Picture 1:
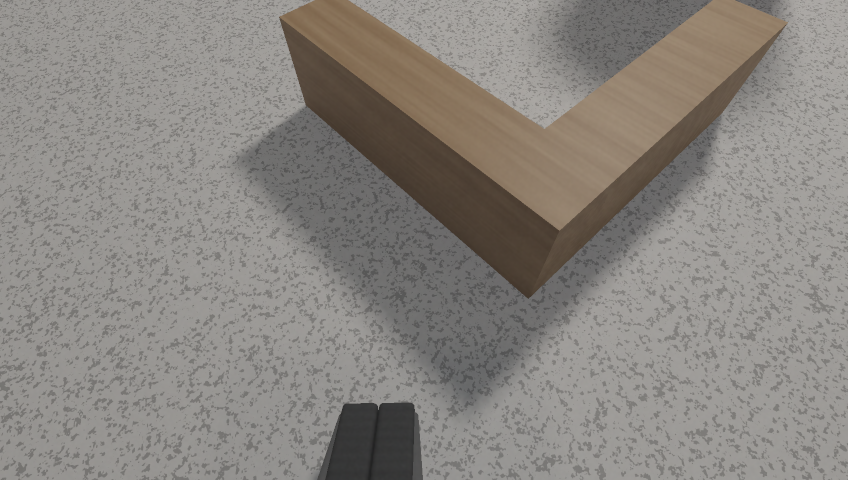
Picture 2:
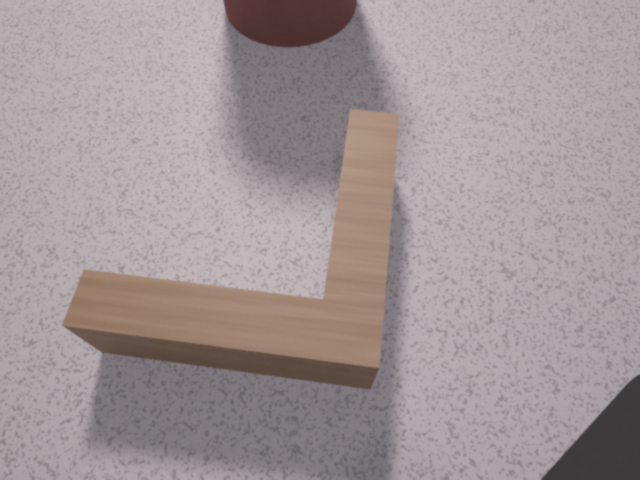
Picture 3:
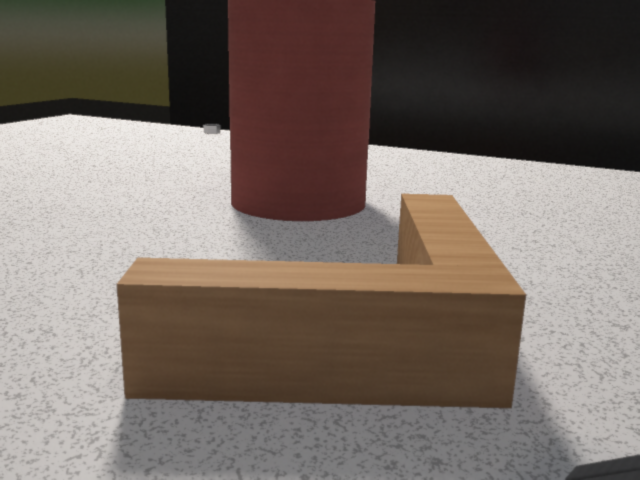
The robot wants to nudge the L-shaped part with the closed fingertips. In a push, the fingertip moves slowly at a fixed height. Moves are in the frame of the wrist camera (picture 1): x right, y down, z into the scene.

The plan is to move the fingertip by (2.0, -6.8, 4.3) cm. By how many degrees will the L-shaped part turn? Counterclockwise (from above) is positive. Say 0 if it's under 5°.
-15

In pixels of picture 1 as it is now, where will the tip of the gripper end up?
(461, 131)

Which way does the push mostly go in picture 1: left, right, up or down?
up

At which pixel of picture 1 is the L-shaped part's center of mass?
(525, 126)

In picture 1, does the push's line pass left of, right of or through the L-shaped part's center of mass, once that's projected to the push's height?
Left of it

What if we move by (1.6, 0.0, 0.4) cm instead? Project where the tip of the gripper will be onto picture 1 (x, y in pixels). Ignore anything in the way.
(455, 406)
